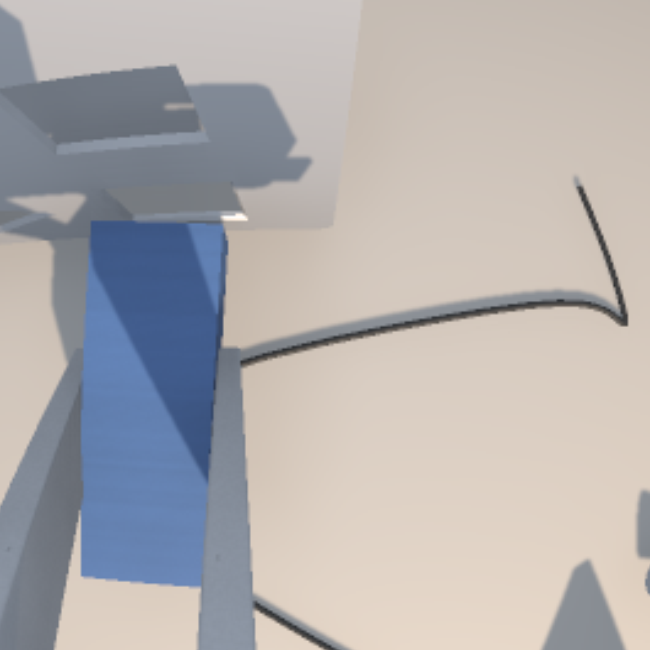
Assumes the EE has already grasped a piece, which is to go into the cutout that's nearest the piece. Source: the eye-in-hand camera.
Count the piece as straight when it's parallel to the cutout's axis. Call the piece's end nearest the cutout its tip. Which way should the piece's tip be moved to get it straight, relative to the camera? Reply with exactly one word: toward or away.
away

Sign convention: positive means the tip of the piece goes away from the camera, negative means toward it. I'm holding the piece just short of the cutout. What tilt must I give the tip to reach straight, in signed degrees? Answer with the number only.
5

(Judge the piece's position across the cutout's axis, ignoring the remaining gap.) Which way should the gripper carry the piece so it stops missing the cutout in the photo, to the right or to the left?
It should carry it to the right.

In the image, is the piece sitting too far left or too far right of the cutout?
Left

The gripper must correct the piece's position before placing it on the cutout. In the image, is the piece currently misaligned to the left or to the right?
To the left

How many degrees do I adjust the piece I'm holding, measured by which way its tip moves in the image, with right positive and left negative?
-3°

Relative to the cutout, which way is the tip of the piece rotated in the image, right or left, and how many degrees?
Right, 3 degrees

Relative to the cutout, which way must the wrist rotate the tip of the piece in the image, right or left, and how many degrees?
Left, 3 degrees
